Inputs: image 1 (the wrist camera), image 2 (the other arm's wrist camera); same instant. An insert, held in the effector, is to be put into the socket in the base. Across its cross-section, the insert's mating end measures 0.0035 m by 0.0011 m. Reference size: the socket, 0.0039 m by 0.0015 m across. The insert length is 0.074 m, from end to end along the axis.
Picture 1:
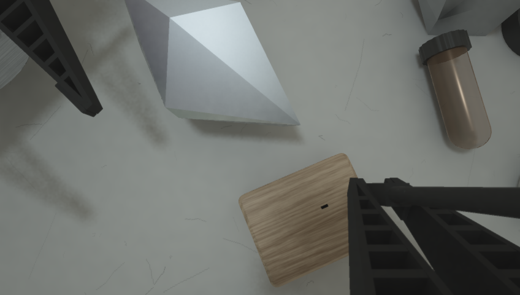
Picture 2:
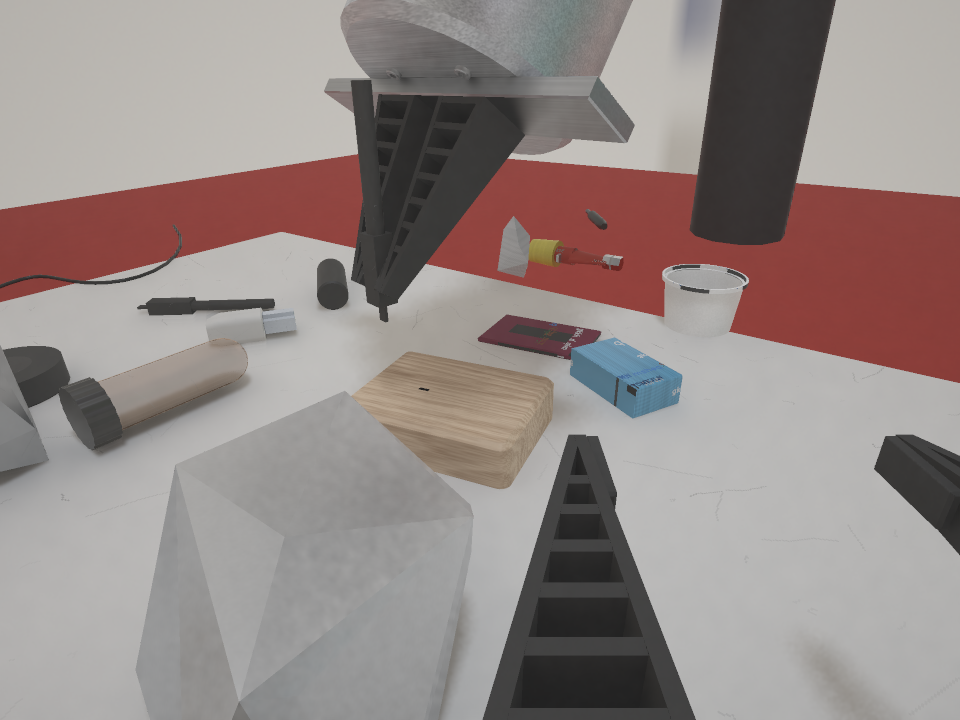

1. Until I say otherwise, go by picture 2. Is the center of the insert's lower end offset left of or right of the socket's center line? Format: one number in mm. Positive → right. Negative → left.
-11.8
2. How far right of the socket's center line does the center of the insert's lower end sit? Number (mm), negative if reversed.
-11.8
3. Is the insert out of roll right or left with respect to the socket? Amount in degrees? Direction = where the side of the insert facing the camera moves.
Unclear from this view: probably between 53.0° left and 19.0° left. A closer look or another angle would help.
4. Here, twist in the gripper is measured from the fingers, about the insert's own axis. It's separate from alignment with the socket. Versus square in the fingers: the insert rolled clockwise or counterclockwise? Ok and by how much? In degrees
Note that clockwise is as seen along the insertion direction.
Hard to tell from this view: probably between 29.0° clockwise and 5.0° counterclockwise. A closer look or another angle would help.
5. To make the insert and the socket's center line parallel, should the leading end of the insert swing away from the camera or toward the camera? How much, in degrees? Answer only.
0.0°
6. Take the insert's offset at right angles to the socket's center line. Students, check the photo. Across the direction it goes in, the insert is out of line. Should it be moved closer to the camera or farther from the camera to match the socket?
Closer
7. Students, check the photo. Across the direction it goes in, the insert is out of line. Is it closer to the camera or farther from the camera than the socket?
Farther
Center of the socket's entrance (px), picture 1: (324, 206)
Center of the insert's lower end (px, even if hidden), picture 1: (360, 192)
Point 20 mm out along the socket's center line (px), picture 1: (335, 210)
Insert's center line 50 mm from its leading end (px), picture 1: (441, 197)
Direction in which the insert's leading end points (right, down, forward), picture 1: [0.00, 0.15, 0.99]
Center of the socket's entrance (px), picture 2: (423, 389)
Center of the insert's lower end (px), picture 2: (384, 320)
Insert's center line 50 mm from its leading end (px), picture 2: (369, 167)
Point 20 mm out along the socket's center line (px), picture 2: (420, 338)
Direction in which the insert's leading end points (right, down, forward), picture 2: [0.02, 0.89, 0.45]
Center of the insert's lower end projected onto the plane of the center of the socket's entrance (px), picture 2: (390, 388)
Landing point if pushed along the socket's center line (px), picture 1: (341, 190)
